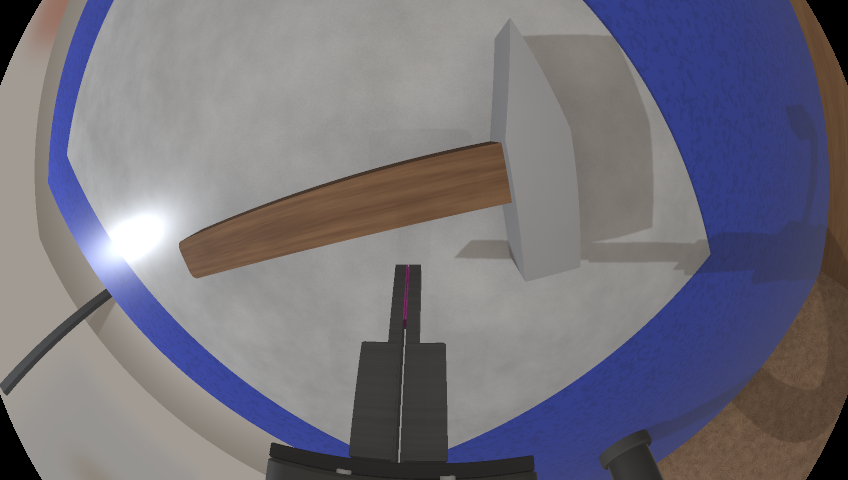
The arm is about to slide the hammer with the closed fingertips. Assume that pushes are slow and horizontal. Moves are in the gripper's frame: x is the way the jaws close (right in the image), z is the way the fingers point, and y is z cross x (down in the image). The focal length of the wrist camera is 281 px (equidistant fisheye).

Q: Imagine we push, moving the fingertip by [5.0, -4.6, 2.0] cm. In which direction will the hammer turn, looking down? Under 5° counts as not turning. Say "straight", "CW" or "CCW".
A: CW

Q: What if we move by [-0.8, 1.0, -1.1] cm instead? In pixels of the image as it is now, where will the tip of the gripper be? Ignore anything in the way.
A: [393, 299]
